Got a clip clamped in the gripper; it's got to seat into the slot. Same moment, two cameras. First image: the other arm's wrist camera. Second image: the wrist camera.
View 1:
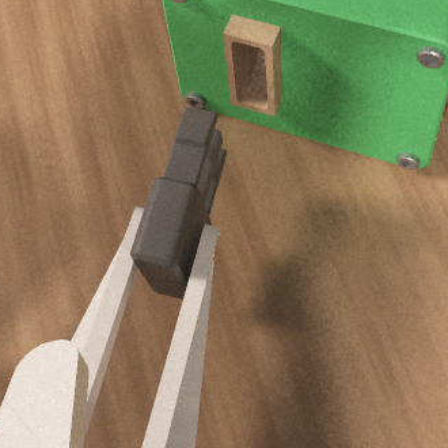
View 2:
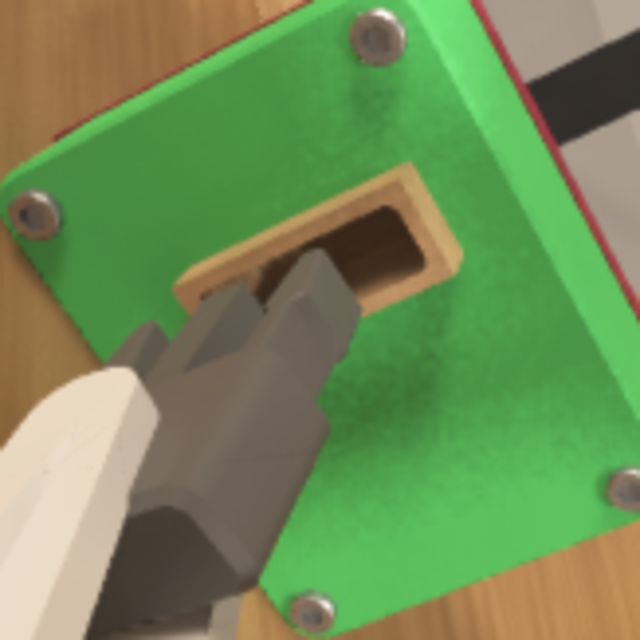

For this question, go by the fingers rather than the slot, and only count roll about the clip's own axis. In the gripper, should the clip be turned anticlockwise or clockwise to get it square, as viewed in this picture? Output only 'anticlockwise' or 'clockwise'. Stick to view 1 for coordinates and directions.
clockwise
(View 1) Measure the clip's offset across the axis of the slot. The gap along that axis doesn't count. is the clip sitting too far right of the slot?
no
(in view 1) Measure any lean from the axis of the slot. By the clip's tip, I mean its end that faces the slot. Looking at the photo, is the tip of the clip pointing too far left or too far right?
It's pointing too far left.
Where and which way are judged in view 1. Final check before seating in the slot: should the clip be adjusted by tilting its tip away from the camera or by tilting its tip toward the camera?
It should be adjusted by tilting its tip 5° away from the camera.
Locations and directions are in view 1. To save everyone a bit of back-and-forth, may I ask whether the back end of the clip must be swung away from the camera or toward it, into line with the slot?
Toward
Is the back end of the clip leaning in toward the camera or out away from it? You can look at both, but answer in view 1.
away
